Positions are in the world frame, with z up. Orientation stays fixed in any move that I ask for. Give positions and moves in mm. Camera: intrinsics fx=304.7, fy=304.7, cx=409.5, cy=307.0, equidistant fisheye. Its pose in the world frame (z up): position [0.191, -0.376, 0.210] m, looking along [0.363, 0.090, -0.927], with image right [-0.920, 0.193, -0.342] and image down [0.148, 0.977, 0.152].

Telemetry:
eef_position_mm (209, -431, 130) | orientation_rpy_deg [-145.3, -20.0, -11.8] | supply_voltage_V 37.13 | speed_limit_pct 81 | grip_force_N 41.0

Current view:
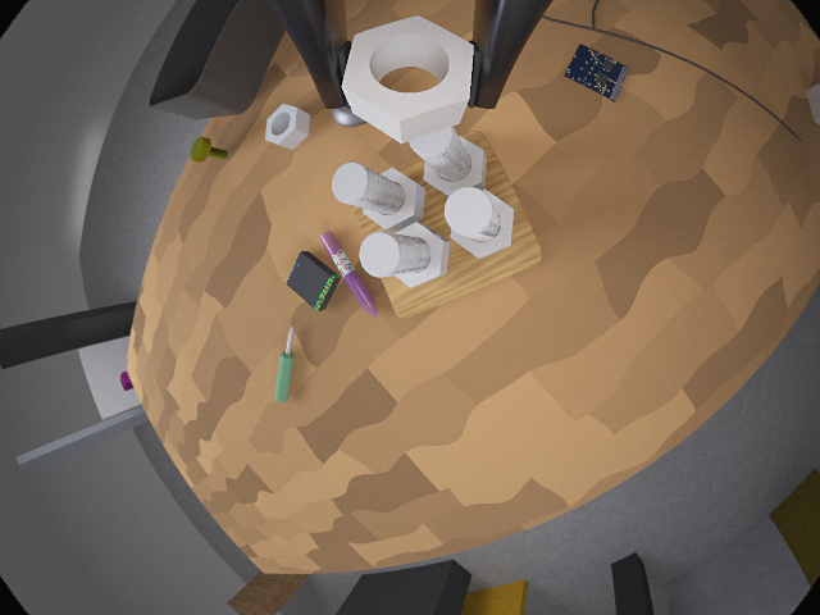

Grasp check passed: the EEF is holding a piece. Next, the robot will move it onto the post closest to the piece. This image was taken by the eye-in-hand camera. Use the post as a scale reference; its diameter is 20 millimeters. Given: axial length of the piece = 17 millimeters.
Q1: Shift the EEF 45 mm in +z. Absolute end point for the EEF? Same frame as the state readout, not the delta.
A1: (209, -431, 175)

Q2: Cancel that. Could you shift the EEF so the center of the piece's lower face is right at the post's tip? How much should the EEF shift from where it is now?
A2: (4, 0, -35)
